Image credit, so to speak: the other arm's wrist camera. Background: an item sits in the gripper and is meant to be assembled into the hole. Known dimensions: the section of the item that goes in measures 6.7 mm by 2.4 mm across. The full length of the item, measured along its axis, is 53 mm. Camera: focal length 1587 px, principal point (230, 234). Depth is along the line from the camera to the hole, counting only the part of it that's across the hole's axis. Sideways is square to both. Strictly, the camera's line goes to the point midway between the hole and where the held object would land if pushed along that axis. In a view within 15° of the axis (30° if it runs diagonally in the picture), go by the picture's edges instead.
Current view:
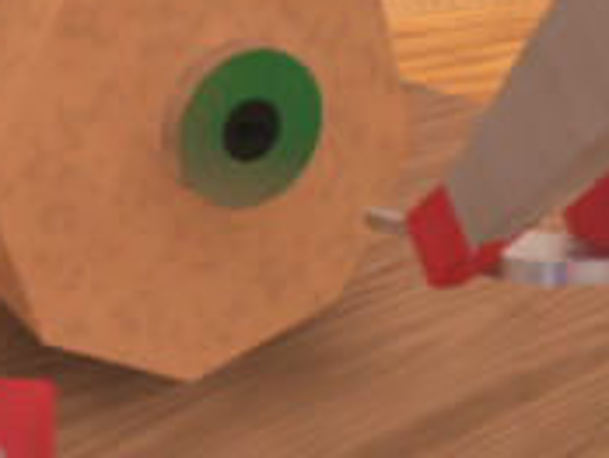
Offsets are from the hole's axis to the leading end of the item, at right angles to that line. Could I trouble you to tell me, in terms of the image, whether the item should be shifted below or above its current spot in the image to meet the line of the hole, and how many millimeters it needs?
Above, 1.9 mm
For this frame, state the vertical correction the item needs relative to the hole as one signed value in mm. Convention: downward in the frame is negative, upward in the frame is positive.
+1.9 mm
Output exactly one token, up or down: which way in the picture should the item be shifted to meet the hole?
up
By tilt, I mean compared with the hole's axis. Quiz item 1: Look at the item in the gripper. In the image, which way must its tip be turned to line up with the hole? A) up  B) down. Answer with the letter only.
A
